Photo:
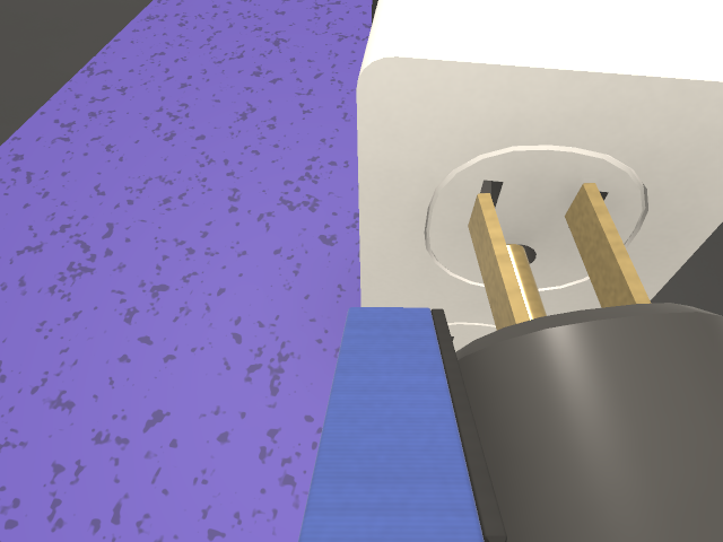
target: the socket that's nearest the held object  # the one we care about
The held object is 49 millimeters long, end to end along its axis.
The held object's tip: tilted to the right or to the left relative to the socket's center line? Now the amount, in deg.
13 deg left

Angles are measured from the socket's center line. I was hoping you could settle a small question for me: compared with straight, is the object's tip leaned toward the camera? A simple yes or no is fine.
Yes

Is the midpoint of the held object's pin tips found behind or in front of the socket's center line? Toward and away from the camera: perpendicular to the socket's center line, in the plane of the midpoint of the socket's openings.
In front

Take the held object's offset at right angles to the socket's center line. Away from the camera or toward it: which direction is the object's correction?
Away from the camera.

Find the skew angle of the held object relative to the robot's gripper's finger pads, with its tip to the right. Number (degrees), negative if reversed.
-7

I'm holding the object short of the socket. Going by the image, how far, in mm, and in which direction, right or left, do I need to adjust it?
1.2 mm, right

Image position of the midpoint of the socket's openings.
(526, 231)

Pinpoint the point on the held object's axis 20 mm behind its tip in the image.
(566, 371)

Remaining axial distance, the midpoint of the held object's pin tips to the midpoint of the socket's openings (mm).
1.7 mm

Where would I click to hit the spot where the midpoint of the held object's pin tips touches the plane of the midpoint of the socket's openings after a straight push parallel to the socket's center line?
(516, 217)

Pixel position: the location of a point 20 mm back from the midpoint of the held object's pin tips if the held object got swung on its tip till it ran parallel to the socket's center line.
(522, 366)
